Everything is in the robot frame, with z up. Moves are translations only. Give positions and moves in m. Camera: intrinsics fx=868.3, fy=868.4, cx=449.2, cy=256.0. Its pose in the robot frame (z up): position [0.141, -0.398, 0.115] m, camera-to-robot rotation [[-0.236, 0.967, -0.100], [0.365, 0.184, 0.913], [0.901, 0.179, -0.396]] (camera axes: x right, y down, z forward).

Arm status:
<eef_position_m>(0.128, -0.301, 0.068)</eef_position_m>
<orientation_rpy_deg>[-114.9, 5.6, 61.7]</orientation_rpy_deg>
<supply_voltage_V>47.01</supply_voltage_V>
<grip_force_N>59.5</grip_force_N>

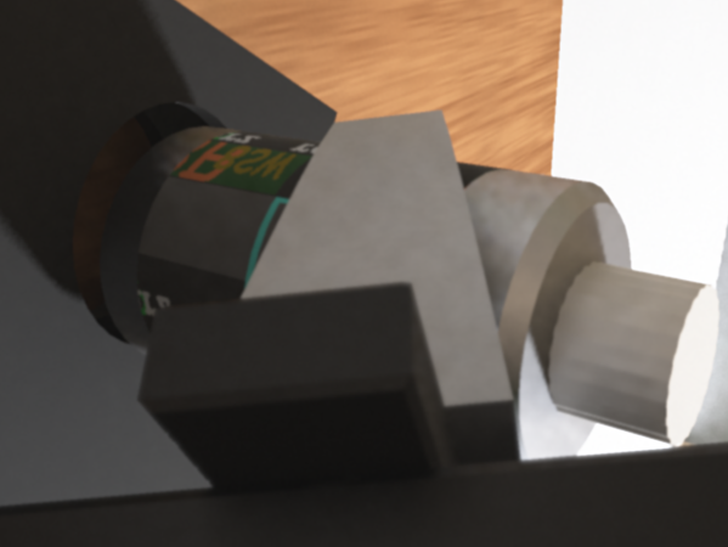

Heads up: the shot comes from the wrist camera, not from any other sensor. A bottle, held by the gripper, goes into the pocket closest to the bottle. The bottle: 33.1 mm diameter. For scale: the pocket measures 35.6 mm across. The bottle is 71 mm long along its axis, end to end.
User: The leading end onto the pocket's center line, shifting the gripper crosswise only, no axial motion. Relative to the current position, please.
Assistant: (-0.002, 0.002, 0.000)

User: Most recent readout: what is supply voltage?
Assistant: 47.01 V

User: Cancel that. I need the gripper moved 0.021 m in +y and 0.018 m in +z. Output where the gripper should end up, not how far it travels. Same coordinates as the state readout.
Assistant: (0.128, -0.280, 0.086)
